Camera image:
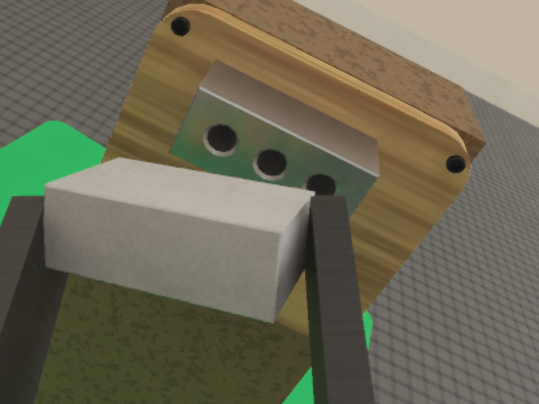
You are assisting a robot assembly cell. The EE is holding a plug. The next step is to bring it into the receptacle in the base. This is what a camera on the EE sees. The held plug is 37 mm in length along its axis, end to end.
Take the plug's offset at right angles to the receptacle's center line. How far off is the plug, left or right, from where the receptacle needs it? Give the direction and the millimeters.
5 mm left
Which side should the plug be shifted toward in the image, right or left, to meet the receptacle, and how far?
Right, 5 mm
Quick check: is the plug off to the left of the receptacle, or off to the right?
It's off to the left.
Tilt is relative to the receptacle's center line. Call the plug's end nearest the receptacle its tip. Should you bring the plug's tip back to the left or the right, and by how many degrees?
The left, 13°
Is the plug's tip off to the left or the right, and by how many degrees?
The right, 13°
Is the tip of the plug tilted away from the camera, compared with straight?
Yes
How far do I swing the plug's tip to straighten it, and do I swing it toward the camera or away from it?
16°, toward the camera
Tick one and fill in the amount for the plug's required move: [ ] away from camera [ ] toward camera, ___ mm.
Toward camera, 2 mm
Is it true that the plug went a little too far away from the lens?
Yes
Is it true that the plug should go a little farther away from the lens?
No
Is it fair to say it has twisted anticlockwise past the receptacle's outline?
Yes
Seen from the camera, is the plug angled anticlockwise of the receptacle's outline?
Yes
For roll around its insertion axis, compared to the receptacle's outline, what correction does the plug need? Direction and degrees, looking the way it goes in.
Clockwise 24°
